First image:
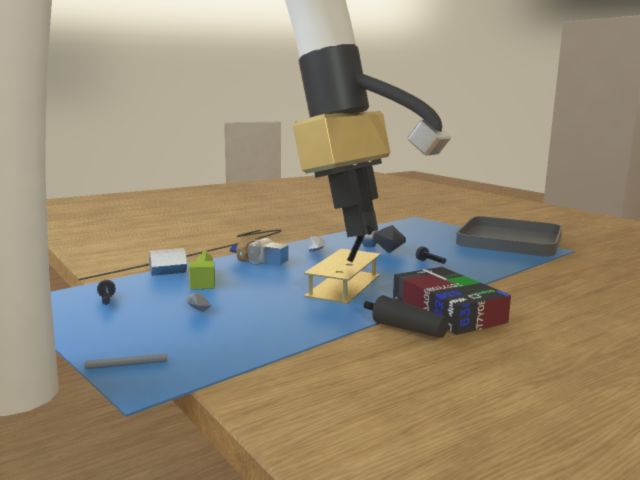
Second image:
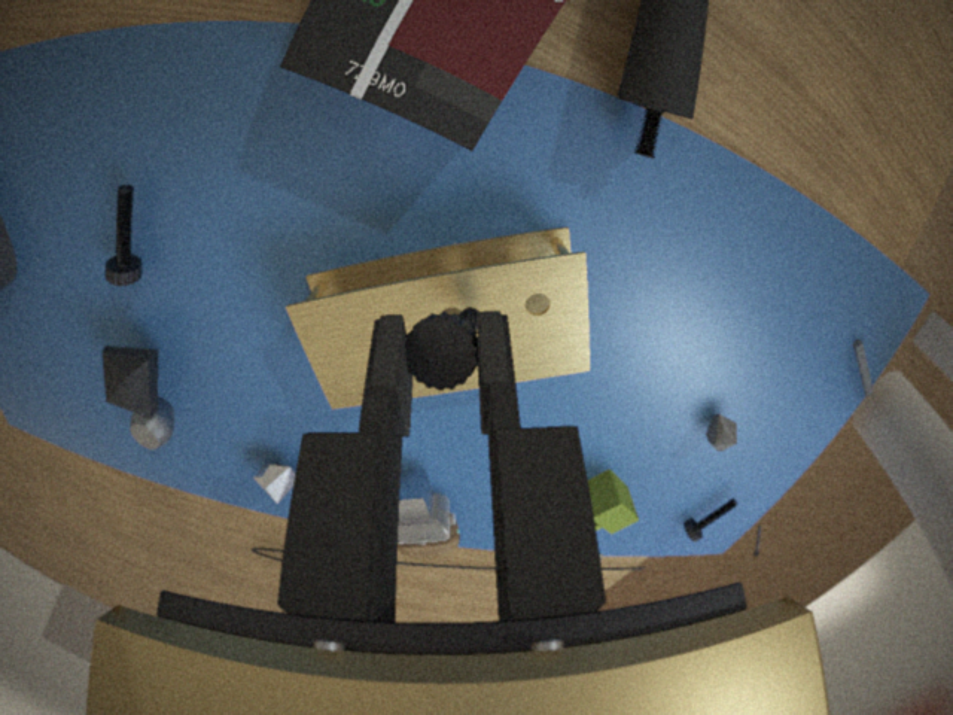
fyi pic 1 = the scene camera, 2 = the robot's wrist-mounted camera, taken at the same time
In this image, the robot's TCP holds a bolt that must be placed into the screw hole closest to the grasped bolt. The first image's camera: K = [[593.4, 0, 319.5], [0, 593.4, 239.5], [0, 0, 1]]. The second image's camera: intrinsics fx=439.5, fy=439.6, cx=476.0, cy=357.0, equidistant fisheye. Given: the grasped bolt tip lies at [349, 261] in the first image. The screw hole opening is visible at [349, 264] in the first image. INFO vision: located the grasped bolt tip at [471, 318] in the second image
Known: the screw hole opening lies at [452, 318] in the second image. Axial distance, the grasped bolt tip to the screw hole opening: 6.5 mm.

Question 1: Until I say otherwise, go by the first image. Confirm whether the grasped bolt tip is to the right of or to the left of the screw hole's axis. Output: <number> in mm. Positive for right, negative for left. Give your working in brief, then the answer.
Tip at [349, 261], screw hole at [349, 264]
Gap along the axis ≈ 6.5 mm
Pushed straight in, it lands at [349, 266]
Its miss has a component of 0.1 px right
Scale that way ≈ 0.89 px/mm
Offset = 0.1 / 0.89 = 0.1 mm
Answer: 0.1

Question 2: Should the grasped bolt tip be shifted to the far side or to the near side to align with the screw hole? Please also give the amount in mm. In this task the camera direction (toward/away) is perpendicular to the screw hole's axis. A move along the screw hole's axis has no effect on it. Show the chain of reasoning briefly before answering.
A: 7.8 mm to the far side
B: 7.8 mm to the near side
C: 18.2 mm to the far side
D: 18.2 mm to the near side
The first image: tip at [349, 261], screw hole at [349, 264]
The second image: tip at [471, 318], screw hole at [452, 318]
Let g be the gap along the axis, d the offset away from the first image's camera, and s the offset to the right in the first image
s ≈ 0.1 mm
In the first image it looks 4.0 mm out along the axis: 0.96 g + 0.29 d = 4.0
In the second image it looks 6.5 mm across the axis (right is positive): -0.84 d - 0.54 s = 6.5
Solving: g = 6.5 mm, d = -7.8 mm
Answer: A

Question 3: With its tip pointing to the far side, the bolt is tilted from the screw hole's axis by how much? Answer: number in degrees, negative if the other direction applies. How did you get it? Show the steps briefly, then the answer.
If it were straight, the bolt would be seen about 74° from end-on
It's seen about 76° from end-on
Its tail end leans 76 - 74 = 2° to the far side, so its tip points to the near side
Answer: -2
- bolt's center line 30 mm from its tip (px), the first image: [360, 237]
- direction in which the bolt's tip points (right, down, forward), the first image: [-0.38, 0.89, 0.23]
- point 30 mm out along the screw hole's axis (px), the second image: [451, 369]
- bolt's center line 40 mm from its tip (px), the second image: [442, 350]
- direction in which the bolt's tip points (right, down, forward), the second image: [0.17, -0.29, 0.94]
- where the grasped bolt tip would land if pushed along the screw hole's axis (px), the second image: [470, 308]

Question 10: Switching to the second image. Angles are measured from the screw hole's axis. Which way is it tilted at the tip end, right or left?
right

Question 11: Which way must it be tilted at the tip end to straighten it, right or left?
left
